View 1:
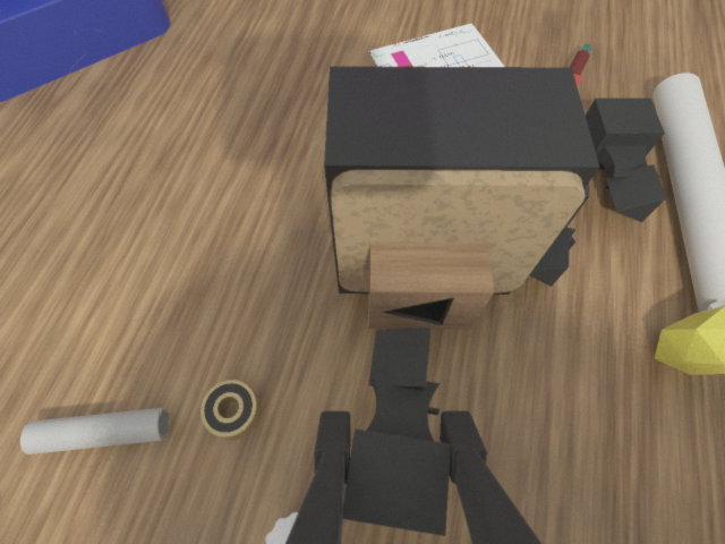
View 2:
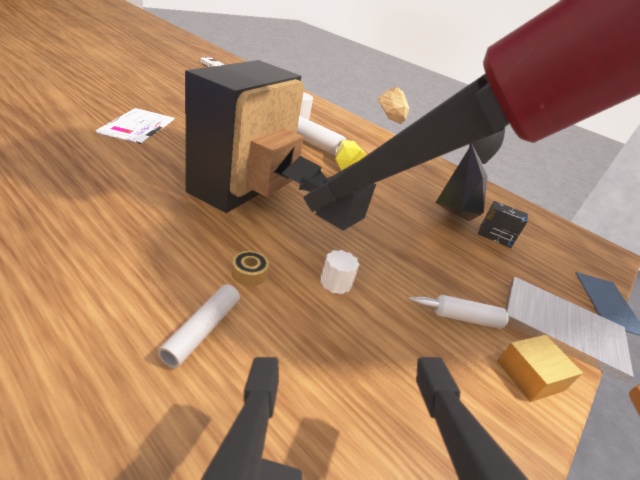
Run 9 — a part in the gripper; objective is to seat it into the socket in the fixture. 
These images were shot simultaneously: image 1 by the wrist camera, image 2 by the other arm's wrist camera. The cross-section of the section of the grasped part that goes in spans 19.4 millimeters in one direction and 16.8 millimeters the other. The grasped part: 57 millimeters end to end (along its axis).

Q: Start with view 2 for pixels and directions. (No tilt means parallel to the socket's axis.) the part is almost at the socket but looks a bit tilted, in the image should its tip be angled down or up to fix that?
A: its tip should be angled down.

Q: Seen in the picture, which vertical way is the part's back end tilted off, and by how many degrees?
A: Down, 4°

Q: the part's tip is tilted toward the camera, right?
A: no

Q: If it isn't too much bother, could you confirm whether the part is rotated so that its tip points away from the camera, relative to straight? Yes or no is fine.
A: Yes

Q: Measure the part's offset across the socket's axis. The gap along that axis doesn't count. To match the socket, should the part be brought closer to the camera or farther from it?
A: Farther
